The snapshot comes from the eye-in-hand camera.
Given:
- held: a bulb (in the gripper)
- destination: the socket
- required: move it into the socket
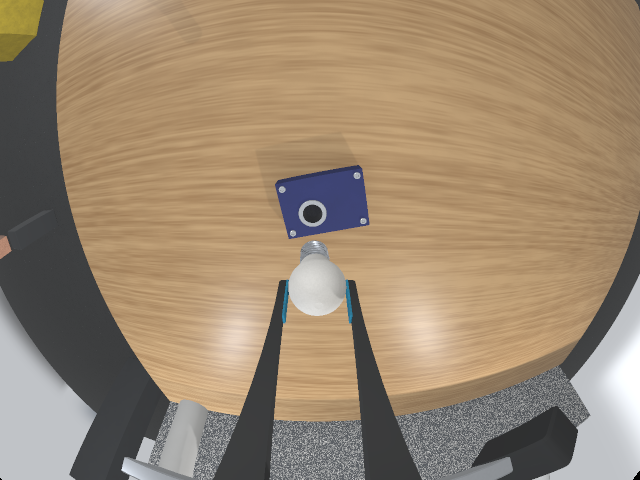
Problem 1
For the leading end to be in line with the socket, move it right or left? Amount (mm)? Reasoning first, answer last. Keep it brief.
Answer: Leading end at (314, 252), socket at (312, 213)
Gap along the axis ≈ 76.4 mm
Pushed straight in, it lands at (315, 210)
Its miss has a component of 2.3 px right
Scale that way ≈ 1.12 px/mm
Offset = 2.3 / 1.12 = 2.1 mm
So: 2.1 mm left

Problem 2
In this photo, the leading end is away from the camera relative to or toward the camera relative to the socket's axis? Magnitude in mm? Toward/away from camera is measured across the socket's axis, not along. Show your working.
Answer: Leading end at (314, 252), socket at (312, 213)
Gap along the axis ≈ 76.4 mm
Pushed straight in, it lands at (315, 210)
Its miss has a component of 3.5 px toward the camera
Scale that way ≈ 1.06 px/mm
Offset = 3.5 / 1.06 = 3.3 mm
So: 3.3 mm toward

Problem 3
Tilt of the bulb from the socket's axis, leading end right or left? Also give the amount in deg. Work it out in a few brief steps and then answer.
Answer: Leading end at (314, 252)
30 mm back along its center line: (316, 281)
If it were straight, that would be at (313, 280)
The difference has a component of 3.4 px right
At about 1.99 px/mm, that's 3.4 / 1.99 = 1.7 mm
Its tail end leans asin(1.7 / 30) = 3° that way, so its leading end points left
So: 3° left

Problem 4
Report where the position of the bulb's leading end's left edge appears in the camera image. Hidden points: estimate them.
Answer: (301, 252)

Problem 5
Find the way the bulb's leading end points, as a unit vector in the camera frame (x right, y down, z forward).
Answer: [-0.06, -0.42, 0.90]
